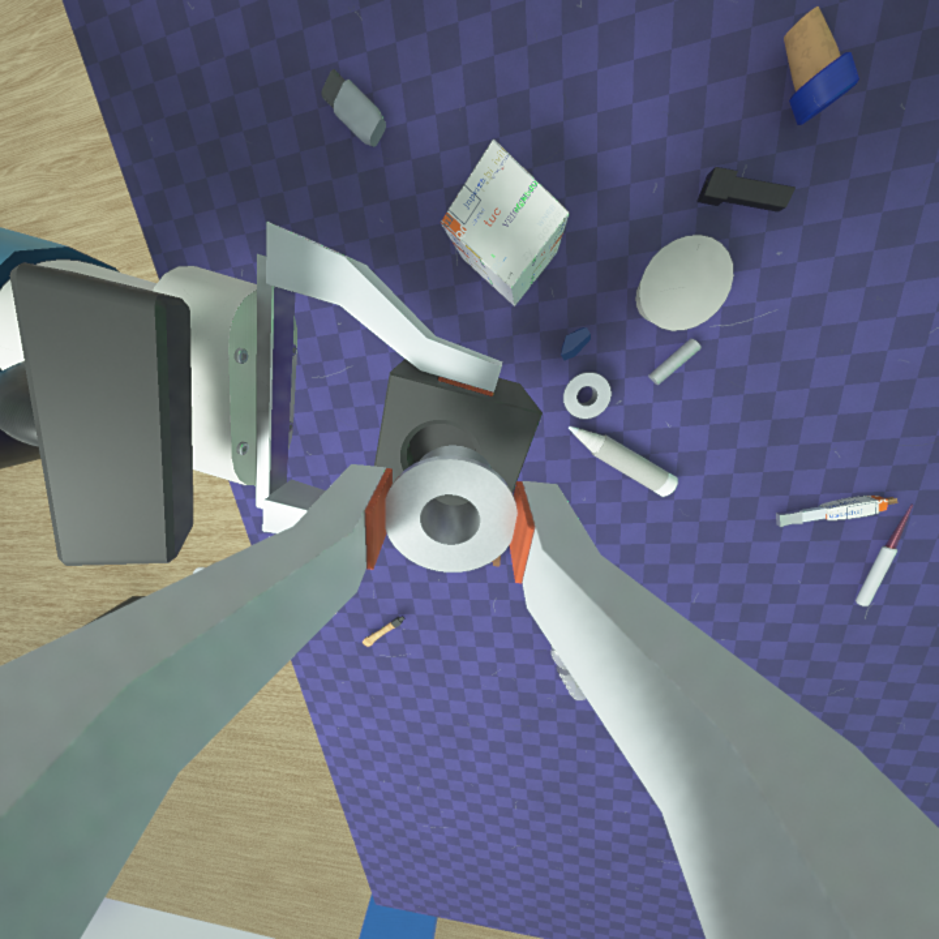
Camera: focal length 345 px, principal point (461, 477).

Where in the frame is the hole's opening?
(441, 459)

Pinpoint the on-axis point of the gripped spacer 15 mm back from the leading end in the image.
(450, 513)

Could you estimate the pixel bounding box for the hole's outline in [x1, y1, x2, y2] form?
[405, 425, 475, 490]

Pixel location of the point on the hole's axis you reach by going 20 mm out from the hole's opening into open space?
(437, 485)

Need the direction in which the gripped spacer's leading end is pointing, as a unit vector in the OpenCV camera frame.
[0.03, -0.45, 0.89]

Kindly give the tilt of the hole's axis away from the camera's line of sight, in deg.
23.4°

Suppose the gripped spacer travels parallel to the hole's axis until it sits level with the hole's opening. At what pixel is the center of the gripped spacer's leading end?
(455, 448)

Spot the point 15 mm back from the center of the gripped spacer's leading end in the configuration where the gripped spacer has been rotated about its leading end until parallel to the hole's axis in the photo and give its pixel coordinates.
(452, 512)

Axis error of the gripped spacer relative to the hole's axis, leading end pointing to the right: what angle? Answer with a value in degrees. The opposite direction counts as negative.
1.3

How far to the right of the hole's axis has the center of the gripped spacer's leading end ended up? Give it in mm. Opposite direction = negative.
4.7

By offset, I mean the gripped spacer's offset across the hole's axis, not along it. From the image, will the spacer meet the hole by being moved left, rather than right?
Yes

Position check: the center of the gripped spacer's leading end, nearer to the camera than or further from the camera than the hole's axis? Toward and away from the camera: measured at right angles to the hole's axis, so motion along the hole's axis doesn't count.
nearer

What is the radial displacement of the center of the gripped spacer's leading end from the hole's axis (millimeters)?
6.5 mm
